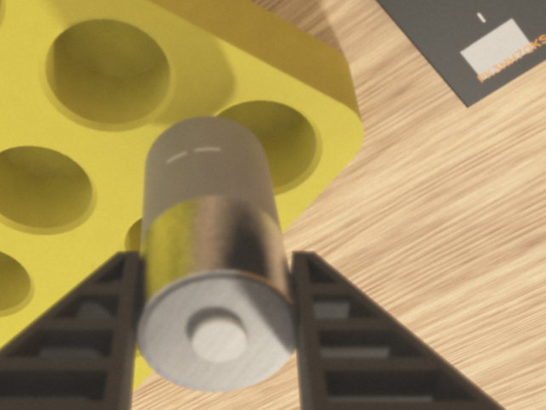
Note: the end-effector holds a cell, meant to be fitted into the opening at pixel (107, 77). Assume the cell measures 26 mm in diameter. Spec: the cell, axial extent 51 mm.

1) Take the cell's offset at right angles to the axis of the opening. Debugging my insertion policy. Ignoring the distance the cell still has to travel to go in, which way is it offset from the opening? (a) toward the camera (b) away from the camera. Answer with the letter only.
b
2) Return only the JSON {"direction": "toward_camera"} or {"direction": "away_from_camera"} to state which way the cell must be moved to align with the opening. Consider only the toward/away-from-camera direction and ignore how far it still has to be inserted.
{"direction": "toward_camera"}
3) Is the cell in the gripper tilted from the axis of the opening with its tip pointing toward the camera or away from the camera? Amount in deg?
away, 9°
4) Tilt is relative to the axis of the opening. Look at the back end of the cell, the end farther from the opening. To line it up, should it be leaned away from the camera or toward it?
Away
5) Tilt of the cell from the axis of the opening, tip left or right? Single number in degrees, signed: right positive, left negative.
-2
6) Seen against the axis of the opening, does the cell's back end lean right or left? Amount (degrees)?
right, 2°
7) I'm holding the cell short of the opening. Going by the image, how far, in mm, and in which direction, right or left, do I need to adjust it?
22.4 mm, left
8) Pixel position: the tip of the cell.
(206, 169)
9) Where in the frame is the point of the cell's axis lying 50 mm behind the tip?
(219, 336)
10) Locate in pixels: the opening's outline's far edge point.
(105, 127)
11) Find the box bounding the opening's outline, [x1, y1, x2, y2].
[44, 22, 169, 127]
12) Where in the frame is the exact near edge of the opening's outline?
(109, 22)
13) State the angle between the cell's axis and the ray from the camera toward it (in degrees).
32°
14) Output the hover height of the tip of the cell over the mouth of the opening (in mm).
11.9 mm
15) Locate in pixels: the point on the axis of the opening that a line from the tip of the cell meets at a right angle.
(101, 111)
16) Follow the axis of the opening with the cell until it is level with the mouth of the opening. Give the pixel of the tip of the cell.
(206, 134)
